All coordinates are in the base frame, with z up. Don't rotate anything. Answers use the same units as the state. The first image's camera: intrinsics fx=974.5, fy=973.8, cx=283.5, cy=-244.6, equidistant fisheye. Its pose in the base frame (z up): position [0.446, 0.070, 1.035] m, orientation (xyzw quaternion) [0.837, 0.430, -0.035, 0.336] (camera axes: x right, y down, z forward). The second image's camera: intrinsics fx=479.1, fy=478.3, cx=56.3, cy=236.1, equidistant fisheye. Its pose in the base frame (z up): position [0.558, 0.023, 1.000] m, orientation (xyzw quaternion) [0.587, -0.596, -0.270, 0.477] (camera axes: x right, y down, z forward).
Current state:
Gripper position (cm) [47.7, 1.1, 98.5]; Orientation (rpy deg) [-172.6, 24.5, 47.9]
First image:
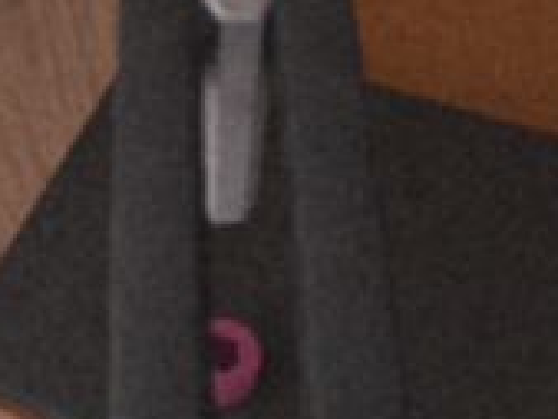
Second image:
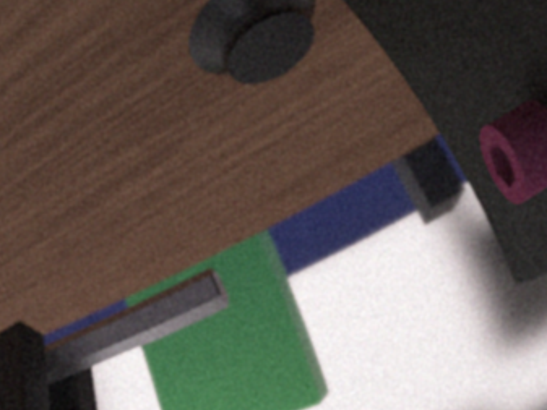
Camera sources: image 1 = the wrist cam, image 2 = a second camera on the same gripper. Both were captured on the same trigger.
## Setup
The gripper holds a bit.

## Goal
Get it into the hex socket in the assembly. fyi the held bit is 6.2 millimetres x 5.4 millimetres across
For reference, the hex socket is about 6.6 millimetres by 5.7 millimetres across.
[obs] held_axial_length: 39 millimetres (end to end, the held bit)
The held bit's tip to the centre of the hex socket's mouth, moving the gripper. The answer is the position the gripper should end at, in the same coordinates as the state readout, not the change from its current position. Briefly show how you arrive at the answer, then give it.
Now at [47.7, 1.1, 98.5]
Move by [3.1, -3.1, 0.3]
x: 47.7 + 3.1 = 50.8
y: 1.1 - 3.1 = -2.0
z: 98.5 + 0.3 = 98.8
Final answer: [50.8, -2.0, 98.8]
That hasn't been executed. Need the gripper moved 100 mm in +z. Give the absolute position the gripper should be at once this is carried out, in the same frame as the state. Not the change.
[47.7, 1.1, 108.5]
